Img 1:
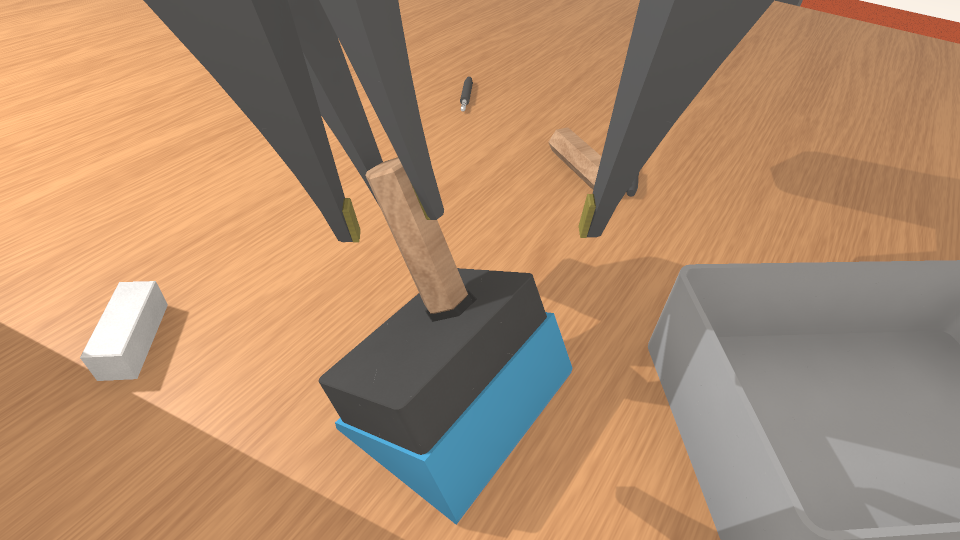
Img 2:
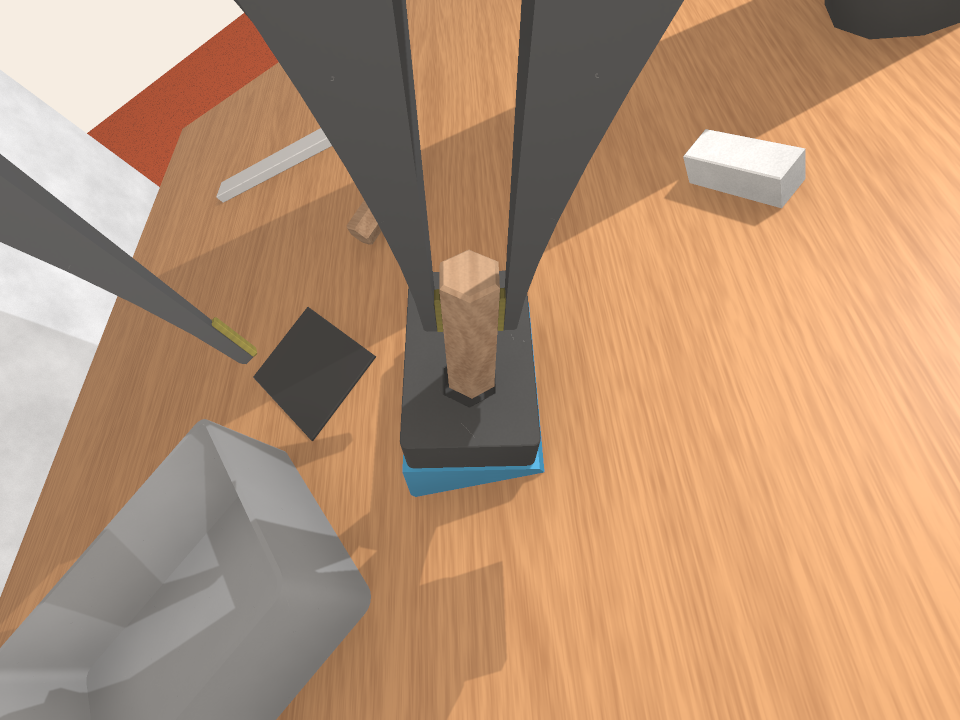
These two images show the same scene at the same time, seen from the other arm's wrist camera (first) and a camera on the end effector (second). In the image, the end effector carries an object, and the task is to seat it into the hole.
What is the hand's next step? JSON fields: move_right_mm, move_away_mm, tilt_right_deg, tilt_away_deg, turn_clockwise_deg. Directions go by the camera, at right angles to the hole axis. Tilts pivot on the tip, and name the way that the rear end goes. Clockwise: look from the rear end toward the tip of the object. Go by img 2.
{"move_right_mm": -1.0, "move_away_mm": -0.3, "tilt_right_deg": 0, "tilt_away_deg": 0, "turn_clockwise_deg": 0}
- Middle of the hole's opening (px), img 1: [450, 305]
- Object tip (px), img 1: [446, 301]
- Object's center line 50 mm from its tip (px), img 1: [399, 192]
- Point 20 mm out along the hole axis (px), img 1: [432, 264]
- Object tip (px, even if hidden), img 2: [471, 377]
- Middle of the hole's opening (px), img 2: [469, 380]
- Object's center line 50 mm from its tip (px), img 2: [469, 296]
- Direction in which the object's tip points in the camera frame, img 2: [0.00, 0.51, 0.86]
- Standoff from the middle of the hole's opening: 0.0017 m
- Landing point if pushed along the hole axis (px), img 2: [471, 379]
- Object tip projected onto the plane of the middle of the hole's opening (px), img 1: [448, 305]
